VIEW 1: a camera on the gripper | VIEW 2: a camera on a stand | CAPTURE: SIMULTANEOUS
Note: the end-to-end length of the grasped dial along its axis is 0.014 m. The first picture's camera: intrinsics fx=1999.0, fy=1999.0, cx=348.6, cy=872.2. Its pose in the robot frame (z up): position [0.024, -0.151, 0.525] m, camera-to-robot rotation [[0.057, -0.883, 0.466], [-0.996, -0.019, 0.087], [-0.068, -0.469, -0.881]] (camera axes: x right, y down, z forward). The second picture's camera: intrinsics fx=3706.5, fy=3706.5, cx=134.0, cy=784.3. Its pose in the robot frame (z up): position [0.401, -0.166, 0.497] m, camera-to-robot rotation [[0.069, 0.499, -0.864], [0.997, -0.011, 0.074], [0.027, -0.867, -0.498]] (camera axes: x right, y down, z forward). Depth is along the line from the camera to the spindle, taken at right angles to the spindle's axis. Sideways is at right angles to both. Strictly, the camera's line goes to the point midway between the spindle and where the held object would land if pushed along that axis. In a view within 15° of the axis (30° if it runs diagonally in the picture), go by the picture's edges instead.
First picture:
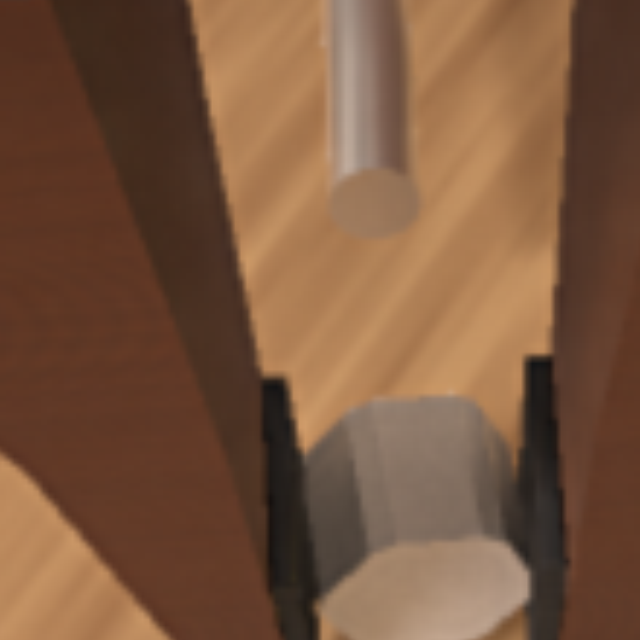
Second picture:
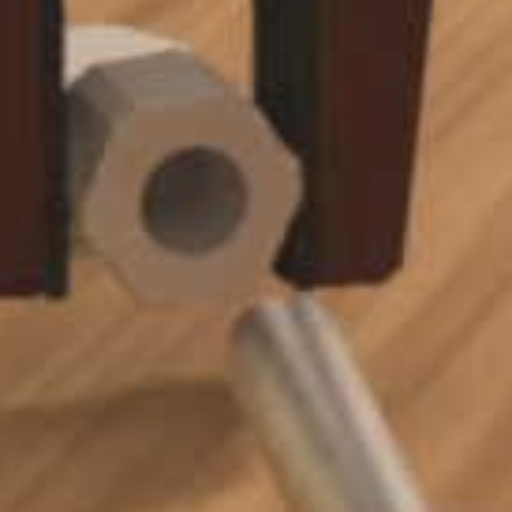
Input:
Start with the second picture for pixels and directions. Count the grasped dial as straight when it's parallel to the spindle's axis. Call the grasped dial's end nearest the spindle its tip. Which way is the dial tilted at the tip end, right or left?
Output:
Right
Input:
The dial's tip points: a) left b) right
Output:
b
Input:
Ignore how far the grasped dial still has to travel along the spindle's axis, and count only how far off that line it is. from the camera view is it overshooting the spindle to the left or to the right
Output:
to the left
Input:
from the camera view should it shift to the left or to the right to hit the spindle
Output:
to the right
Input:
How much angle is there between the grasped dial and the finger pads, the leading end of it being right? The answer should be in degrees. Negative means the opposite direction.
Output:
6
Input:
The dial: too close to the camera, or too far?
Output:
Too close
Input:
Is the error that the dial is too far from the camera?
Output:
No
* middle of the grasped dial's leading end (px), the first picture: (402, 455)
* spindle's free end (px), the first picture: (375, 204)
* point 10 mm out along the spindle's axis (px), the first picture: (378, 286)
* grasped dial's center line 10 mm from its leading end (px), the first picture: (421, 556)
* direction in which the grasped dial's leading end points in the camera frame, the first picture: [-0.14, -0.91, 0.39]
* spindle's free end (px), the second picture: (282, 351)
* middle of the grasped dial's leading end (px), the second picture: (194, 202)
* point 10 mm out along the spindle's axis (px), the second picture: (257, 296)
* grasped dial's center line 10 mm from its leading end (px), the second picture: (159, 168)
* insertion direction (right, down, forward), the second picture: [0.15, 0.50, -0.86]
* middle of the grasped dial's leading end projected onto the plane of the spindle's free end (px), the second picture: (262, 352)
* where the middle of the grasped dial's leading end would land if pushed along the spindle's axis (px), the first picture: (391, 203)
